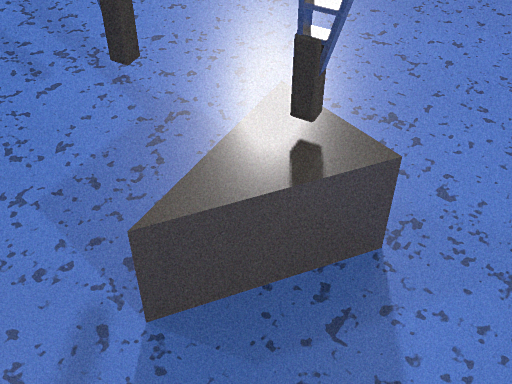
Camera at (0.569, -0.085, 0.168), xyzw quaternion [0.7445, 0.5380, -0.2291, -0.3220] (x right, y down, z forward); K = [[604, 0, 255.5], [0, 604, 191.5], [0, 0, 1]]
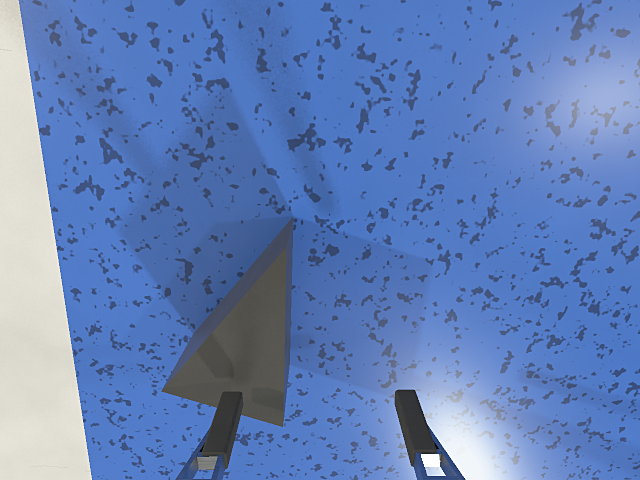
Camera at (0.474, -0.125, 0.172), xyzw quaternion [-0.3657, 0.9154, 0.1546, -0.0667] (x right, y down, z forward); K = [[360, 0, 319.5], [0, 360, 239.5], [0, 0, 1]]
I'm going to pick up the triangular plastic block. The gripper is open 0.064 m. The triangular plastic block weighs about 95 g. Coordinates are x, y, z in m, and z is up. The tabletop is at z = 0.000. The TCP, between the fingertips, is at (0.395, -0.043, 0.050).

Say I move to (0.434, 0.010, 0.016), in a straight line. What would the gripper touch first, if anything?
The triangular plastic block

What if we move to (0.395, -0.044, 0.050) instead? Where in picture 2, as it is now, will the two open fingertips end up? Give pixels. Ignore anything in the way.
(243, 397) and (395, 396)

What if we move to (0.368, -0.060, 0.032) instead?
(316, 379) and (450, 378)

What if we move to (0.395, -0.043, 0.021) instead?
(254, 355) and (382, 353)

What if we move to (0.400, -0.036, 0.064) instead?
(214, 427) and (379, 425)

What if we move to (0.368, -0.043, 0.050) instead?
(290, 431) and (435, 429)

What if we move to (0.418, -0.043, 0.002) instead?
(226, 307) and (346, 306)
